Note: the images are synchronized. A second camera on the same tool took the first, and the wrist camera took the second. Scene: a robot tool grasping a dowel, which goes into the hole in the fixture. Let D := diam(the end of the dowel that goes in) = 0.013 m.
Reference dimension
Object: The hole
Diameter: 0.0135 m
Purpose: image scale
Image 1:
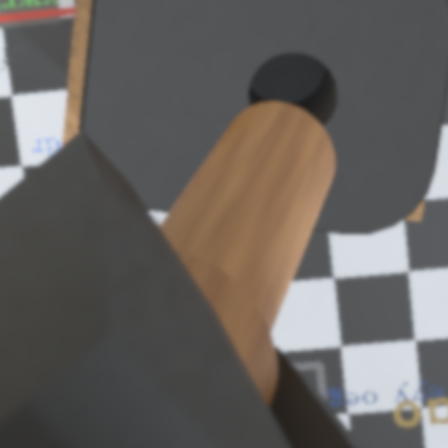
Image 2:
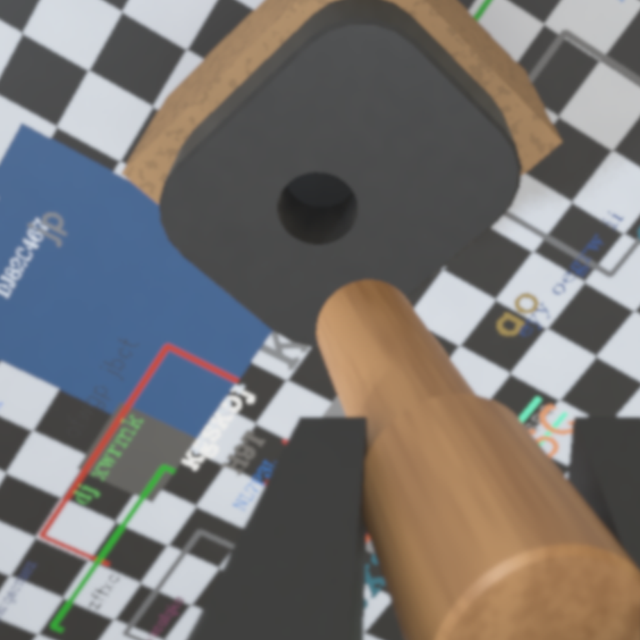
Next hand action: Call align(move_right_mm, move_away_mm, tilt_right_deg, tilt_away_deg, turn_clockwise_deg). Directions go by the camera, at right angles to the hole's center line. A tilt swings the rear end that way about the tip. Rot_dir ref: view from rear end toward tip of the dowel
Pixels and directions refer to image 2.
align(-8.0, 0.9, -10, 14, 0)
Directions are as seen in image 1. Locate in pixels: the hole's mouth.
(293,95)
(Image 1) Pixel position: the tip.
(278,155)
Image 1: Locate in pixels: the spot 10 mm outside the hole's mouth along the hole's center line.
(300,120)
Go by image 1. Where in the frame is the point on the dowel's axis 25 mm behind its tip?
(223,257)
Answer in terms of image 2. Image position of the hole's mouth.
(317,208)
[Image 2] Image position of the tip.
(366,328)
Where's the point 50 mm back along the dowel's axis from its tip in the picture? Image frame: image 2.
(483,544)
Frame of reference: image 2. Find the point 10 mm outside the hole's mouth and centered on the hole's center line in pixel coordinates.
(314,237)
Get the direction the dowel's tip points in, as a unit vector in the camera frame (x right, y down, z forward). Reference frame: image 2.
[-0.23, -0.13, 0.97]
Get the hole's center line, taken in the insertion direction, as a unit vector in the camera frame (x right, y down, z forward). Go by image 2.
[-0.04, -0.35, 0.93]
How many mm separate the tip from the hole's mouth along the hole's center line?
36.3 mm
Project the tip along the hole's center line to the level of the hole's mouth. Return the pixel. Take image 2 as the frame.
(365,206)
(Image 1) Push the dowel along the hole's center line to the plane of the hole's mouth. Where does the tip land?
(257,57)
